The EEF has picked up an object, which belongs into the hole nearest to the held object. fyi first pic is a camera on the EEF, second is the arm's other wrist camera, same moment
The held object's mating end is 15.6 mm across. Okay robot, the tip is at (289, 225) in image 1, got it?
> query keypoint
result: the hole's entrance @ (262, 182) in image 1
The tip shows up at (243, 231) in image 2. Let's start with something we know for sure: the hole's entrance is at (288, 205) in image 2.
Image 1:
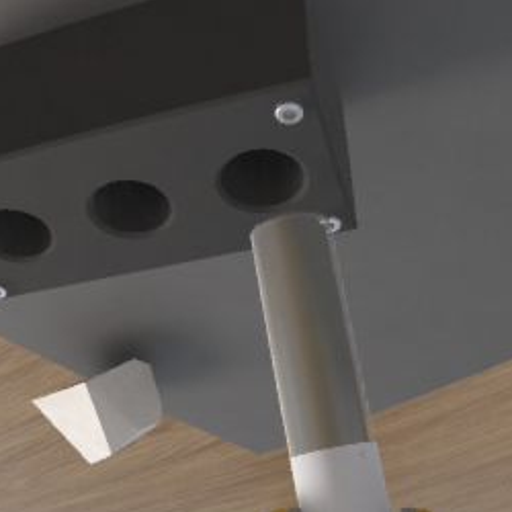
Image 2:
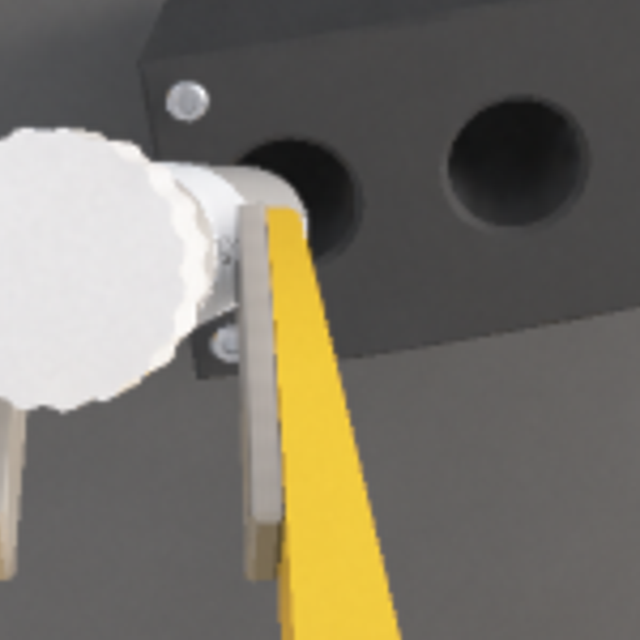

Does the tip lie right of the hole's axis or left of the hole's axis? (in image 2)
Left
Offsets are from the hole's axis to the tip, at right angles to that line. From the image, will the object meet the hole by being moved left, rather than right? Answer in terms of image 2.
No
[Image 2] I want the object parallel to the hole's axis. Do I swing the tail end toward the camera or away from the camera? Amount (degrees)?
Away, 18°
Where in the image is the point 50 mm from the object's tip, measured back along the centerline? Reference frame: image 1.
(340, 485)
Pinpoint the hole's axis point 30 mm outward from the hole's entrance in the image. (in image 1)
(265, 307)
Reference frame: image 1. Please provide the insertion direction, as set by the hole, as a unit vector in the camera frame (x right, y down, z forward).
[-0.08, -0.79, 0.61]
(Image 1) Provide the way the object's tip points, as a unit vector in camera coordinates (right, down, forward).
[-0.19, -0.93, 0.33]
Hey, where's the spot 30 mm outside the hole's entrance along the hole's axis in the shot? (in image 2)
(282, 295)
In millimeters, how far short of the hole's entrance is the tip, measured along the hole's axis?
11 mm
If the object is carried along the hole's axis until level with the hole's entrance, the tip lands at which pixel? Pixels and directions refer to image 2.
(248, 200)
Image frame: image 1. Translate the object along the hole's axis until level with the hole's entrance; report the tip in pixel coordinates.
(287, 182)
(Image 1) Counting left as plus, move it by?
5 mm
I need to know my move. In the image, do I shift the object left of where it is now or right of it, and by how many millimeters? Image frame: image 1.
Left of it, 5 mm
